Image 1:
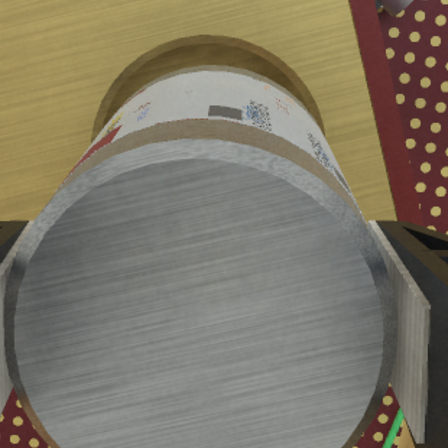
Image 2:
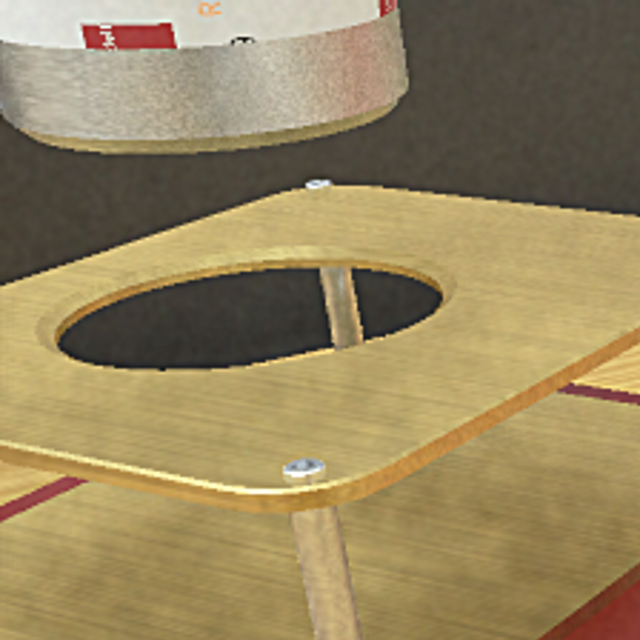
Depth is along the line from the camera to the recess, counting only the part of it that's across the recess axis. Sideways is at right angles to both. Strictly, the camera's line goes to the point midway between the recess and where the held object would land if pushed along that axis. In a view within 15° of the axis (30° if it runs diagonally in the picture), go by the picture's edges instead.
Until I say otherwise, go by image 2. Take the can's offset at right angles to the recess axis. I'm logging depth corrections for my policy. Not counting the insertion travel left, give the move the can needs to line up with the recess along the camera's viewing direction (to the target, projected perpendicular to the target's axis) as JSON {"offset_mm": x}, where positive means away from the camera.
{"offset_mm": -1.6}
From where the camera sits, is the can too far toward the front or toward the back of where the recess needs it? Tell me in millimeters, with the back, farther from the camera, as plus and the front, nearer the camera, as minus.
+1.6 mm
